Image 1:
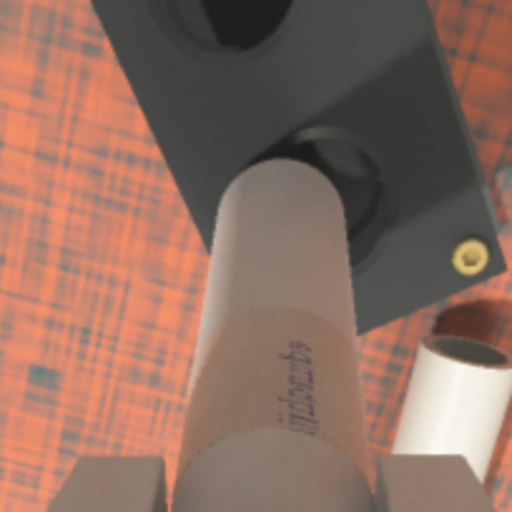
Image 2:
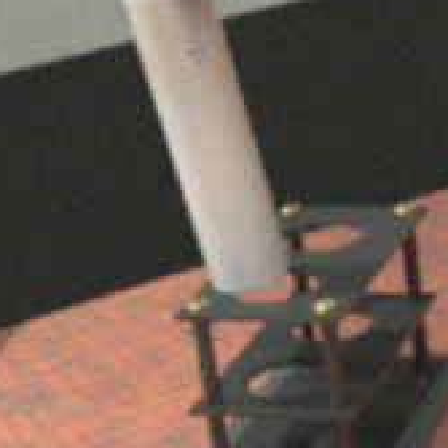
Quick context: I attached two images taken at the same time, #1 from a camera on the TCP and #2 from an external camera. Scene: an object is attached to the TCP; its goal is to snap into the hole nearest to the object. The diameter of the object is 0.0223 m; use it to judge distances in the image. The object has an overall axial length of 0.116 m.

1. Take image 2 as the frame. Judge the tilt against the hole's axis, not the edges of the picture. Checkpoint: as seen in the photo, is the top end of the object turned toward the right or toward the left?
left
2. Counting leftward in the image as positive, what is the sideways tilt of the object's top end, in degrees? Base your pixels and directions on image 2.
7.8°
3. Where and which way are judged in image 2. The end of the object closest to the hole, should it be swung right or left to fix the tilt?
It should be swung left.
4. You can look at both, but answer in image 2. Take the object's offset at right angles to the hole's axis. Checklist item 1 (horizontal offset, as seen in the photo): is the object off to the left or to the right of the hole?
Left
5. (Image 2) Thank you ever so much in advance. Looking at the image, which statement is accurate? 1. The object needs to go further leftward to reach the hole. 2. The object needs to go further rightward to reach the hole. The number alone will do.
2
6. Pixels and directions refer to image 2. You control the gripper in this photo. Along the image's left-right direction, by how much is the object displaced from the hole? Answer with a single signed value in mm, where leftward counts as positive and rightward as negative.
+6.3 mm
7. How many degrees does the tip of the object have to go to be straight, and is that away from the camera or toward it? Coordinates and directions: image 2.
6.2°, toward the camera
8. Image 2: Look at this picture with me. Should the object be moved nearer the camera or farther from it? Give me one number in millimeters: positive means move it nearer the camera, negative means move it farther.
+4.2 mm
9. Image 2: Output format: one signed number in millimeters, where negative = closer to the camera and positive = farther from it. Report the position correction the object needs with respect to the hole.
-4.2
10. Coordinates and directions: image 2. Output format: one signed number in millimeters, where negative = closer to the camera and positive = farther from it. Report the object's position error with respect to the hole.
4.2
